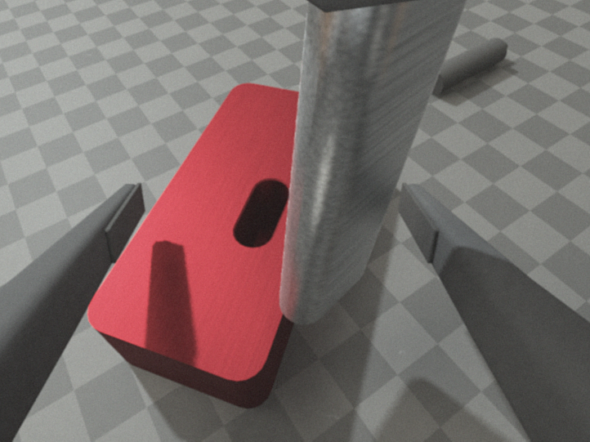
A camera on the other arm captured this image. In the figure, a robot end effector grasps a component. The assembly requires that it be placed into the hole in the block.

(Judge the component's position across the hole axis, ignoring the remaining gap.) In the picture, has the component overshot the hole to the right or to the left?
It has overshot to the right.
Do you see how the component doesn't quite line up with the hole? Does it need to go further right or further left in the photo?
It needs to go further left.
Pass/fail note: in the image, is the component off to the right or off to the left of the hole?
Off to the right
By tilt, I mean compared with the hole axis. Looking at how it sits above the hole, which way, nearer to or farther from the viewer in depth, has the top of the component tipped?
Away from the viewer
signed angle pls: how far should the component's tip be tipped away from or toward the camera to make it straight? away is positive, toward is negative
+2°
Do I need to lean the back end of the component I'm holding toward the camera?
Yes.
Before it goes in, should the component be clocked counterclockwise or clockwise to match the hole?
counterclockwise
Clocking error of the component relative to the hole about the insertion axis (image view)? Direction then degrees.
CW 26 deg
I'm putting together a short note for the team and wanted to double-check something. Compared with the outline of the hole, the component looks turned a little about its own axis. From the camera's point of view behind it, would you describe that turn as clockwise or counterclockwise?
Clockwise
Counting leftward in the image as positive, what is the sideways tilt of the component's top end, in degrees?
-4°
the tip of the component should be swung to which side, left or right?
right
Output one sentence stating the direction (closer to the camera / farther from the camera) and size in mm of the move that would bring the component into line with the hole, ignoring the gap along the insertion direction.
Move it 30.5 mm farther from the camera.
